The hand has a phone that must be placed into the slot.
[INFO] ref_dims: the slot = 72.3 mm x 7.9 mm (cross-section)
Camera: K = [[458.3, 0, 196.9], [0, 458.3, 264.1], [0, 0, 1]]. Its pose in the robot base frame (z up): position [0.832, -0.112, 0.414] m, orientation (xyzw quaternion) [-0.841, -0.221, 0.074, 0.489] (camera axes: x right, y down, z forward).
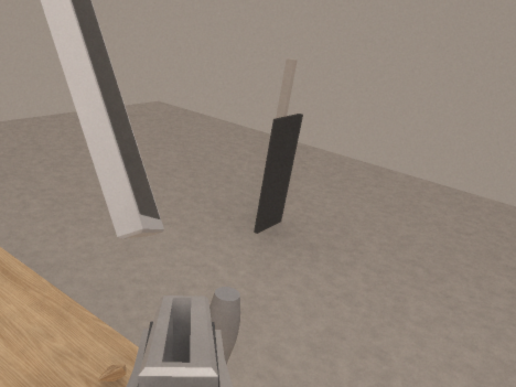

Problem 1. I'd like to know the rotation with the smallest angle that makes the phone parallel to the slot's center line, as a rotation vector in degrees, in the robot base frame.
[-2, 18, -6]
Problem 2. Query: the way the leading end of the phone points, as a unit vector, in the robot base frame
[0.53, -0.22, -0.82]
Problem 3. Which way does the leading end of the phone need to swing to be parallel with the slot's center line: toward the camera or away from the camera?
away
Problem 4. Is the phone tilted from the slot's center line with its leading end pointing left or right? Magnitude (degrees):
18° right
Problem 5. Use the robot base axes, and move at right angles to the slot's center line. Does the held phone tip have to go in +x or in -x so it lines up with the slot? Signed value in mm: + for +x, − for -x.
10
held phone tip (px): [146, 234]
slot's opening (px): [179, 322]
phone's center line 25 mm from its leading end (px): [124, 164]
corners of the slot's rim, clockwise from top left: [173, 297], [191, 297], [189, 362], [161, 362]
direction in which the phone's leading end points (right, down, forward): [0.30, 0.95, 0.07]
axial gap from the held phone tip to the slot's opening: 32 mm
